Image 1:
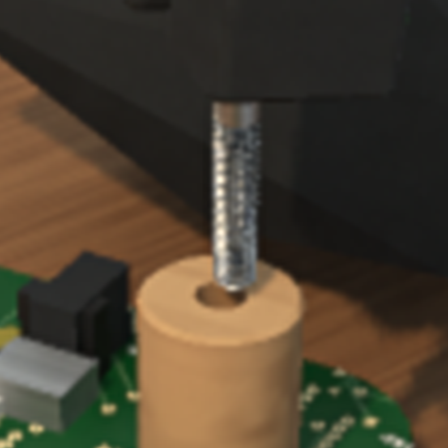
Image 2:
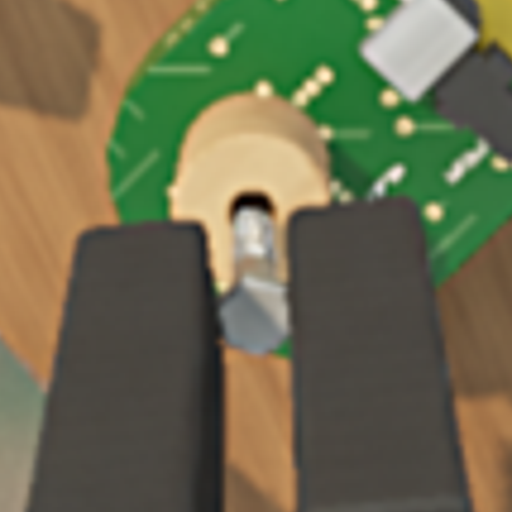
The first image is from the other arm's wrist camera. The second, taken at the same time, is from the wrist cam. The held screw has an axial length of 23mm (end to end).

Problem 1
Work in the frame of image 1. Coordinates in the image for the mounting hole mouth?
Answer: (221, 295)
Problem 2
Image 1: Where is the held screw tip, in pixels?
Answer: (234, 279)
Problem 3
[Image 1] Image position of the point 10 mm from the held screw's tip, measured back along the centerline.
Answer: (235, 147)
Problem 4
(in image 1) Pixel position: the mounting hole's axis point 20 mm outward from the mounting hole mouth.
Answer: (224, 26)
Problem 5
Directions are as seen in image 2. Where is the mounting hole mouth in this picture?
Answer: (251, 212)
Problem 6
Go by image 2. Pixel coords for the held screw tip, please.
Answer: (252, 229)
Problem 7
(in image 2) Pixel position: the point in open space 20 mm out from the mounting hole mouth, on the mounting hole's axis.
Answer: (247, 287)
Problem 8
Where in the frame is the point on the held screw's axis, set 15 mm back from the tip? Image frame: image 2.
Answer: (254, 285)
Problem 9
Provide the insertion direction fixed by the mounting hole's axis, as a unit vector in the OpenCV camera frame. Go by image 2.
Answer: [0.01, -0.23, 0.97]
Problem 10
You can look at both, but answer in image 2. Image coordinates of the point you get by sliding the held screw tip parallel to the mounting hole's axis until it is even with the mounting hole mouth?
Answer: (252, 225)
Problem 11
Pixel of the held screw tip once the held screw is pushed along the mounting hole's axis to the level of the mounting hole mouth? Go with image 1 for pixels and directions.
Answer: (234, 293)
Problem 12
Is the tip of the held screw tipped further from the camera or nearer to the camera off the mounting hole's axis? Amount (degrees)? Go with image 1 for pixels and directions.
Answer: nearer, 1°
